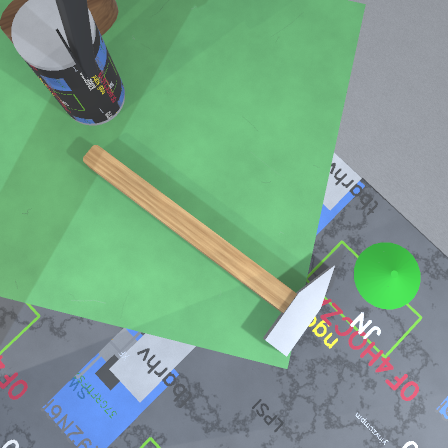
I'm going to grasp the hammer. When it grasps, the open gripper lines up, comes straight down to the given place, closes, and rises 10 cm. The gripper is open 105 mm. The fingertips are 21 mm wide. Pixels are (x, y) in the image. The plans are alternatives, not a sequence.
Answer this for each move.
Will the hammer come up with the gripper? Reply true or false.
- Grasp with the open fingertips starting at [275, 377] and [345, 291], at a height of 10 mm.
false
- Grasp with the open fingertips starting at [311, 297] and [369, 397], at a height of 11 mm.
false
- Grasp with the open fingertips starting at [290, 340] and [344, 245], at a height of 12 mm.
false
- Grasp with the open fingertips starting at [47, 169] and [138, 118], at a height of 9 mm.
false
